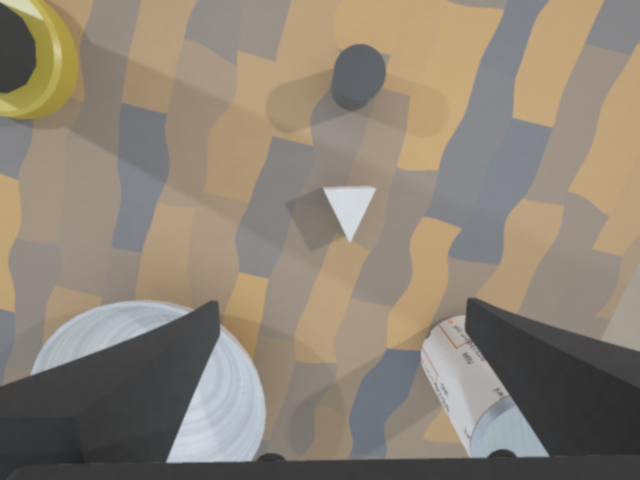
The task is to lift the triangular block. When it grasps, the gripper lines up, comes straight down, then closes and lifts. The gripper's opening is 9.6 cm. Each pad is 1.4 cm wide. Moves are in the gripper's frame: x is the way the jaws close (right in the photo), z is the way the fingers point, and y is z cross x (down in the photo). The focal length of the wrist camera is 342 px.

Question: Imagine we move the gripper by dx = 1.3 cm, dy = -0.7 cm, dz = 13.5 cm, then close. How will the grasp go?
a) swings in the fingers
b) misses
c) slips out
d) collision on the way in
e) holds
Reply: e

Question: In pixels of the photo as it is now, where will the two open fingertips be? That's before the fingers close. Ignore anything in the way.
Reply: (284, 231) and (409, 230)

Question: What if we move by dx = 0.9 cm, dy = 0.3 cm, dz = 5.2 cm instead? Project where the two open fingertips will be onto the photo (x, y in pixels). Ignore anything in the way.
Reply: (262, 278) and (439, 276)

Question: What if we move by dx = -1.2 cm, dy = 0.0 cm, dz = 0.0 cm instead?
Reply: (189, 317) and (435, 314)

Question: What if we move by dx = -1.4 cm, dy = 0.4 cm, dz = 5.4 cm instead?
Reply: (222, 279) and (397, 277)

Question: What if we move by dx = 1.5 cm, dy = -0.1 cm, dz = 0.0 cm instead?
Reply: (256, 312) and (503, 309)
